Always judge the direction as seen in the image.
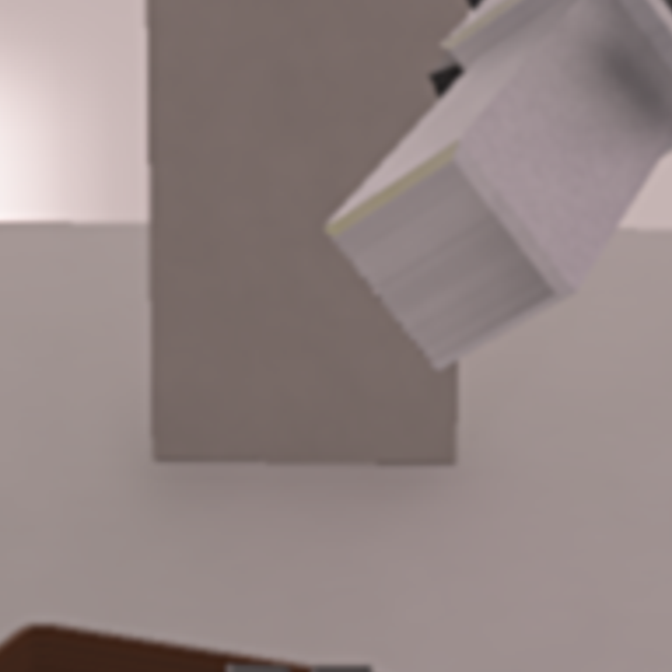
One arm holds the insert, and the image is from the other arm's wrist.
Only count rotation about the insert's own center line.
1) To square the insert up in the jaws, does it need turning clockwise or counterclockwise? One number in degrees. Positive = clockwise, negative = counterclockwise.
13
